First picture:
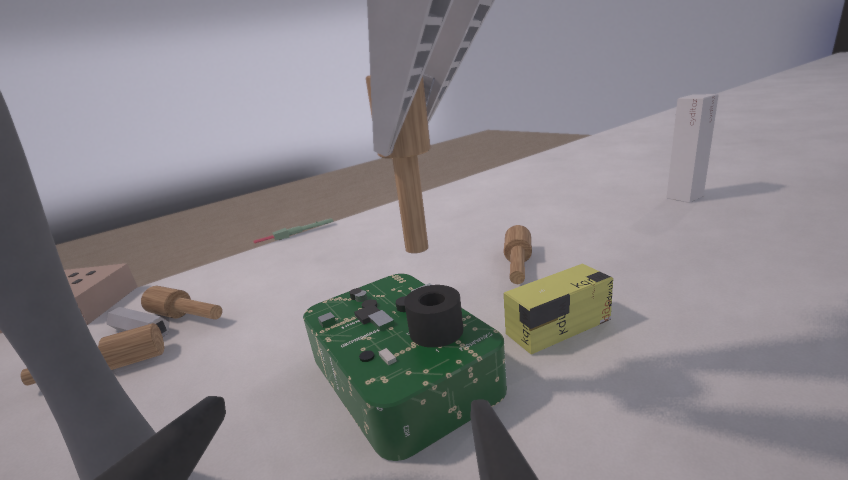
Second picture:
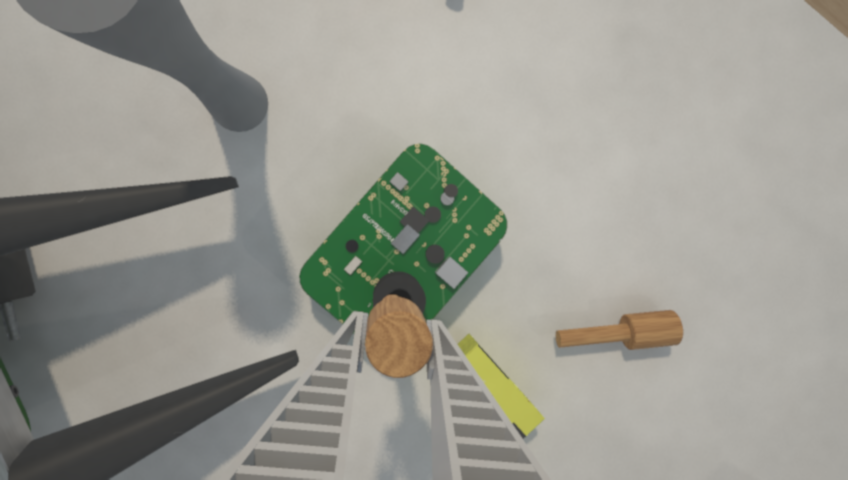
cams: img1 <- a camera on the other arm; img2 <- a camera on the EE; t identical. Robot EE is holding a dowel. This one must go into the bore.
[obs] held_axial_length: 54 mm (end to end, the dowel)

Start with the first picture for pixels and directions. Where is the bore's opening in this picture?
(432, 298)
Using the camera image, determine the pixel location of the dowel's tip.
(417, 248)
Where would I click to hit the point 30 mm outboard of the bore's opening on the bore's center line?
(421, 219)
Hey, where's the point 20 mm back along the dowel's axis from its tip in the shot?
(409, 190)
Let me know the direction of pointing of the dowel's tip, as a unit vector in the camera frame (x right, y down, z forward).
[0.12, 0.91, 0.41]
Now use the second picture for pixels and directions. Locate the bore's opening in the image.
(399, 301)
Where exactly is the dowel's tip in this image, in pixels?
(392, 306)
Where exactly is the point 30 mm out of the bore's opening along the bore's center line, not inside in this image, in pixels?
(403, 315)
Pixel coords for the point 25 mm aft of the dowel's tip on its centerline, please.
(394, 320)
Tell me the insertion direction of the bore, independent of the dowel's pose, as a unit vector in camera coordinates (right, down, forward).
[-0.09, -0.04, 0.99]
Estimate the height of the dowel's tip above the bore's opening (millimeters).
21.1
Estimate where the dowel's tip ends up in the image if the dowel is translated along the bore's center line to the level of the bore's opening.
(390, 296)
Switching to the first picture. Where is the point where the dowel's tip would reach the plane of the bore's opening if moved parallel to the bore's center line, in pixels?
(424, 303)
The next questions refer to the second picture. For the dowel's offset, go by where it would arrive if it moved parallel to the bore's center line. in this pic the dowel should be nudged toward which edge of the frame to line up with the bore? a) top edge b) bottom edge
b
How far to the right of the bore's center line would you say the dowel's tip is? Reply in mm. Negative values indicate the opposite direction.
-3.5
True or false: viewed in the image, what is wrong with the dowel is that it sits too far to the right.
False
